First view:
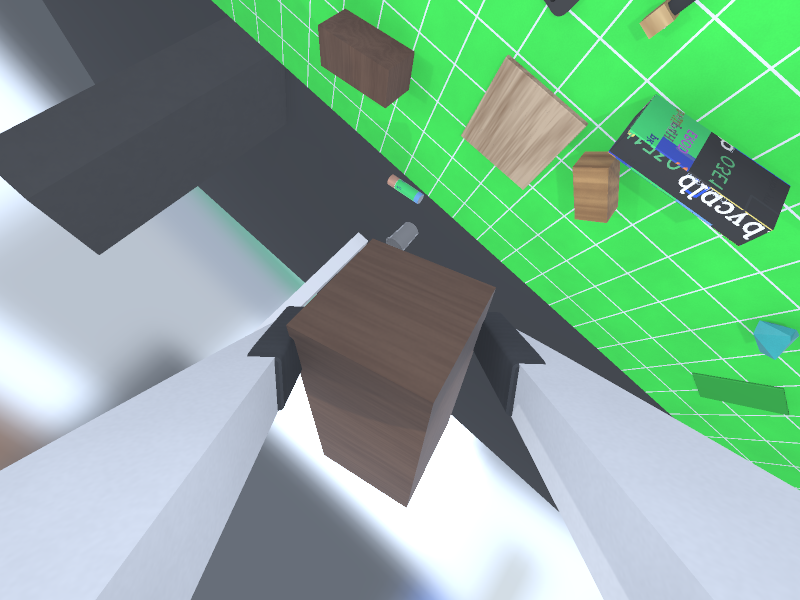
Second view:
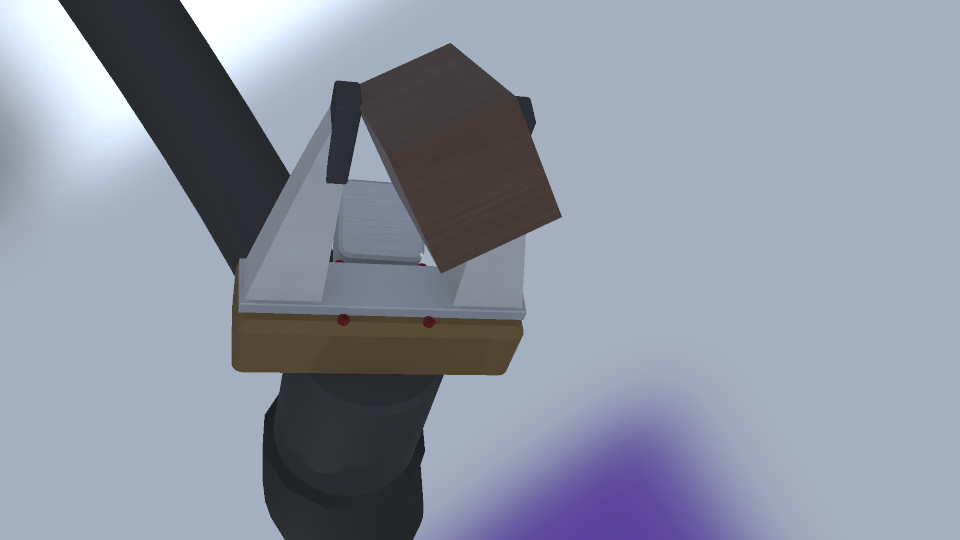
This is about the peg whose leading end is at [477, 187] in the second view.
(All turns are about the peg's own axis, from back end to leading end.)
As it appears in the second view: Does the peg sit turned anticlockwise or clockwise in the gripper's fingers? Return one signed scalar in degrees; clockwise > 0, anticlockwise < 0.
-29.4

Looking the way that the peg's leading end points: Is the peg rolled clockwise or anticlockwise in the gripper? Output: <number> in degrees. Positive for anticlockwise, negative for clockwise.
-29.4

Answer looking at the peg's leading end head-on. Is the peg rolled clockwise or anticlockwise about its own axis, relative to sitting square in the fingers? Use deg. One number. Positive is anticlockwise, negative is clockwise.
+29.4

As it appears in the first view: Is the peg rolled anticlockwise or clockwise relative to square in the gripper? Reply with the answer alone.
clockwise
